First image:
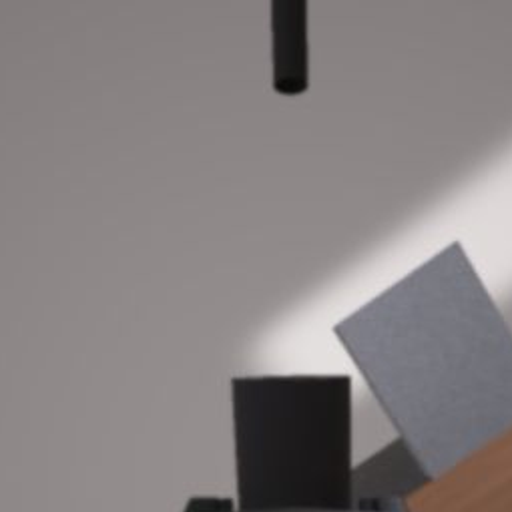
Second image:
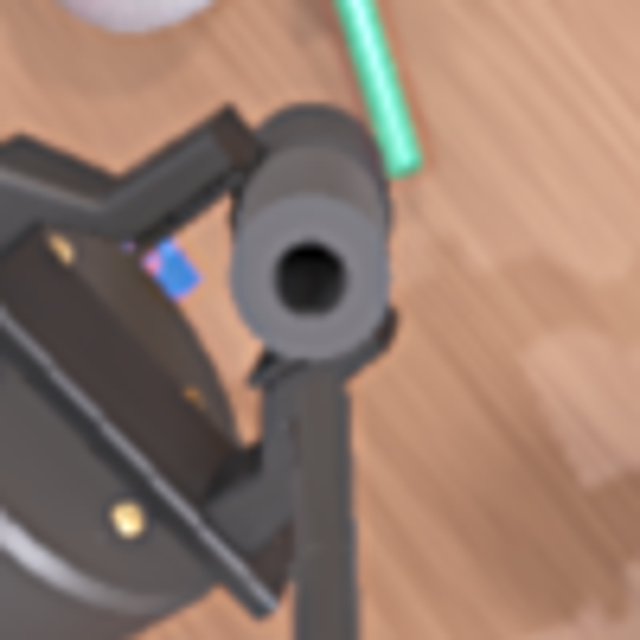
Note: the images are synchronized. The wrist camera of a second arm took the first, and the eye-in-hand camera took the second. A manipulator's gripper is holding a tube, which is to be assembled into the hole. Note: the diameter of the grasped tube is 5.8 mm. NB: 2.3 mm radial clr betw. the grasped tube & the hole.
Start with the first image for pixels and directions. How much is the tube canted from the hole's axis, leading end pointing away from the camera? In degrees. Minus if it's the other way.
+0.1

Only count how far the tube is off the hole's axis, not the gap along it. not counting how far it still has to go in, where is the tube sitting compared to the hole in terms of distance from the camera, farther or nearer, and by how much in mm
farther, 1.3 mm

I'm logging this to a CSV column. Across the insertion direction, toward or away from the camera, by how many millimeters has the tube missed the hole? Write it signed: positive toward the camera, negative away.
-1.3

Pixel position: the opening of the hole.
[291, 376]

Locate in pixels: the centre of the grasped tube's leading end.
[290, 86]

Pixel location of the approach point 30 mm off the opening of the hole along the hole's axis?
[286, 198]

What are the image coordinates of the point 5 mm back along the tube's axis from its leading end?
[290, 51]

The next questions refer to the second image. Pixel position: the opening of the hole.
[310, 279]

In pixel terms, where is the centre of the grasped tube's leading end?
[324, 400]

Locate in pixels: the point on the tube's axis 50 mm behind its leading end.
[326, 603]

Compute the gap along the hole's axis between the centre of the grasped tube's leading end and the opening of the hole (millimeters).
47.2 mm

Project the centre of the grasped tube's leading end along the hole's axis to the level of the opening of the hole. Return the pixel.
[323, 280]

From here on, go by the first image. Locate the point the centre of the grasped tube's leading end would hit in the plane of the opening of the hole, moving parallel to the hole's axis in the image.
[298, 376]

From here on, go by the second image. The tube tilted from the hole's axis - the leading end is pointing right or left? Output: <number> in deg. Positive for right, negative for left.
+0.1
